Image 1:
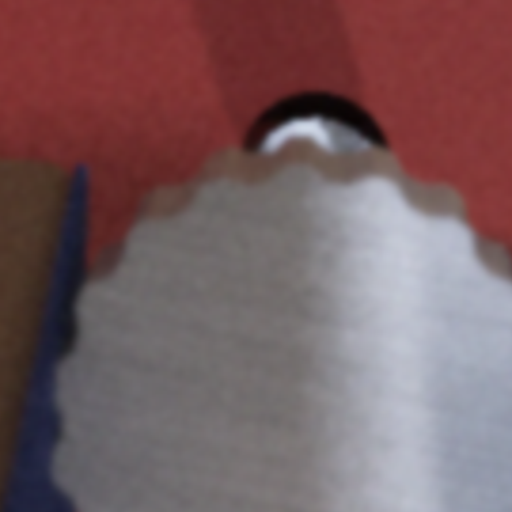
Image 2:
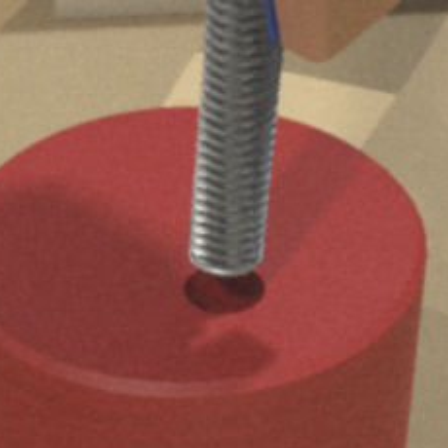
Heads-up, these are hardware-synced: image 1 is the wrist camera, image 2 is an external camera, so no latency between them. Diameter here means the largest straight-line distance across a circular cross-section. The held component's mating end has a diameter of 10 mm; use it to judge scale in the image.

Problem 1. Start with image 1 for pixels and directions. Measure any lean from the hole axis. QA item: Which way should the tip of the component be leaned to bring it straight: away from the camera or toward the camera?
The tip should be leaned 6° toward the camera.
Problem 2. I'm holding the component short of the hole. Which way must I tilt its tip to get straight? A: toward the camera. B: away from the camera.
A
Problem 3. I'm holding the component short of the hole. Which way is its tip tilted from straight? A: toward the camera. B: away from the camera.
B
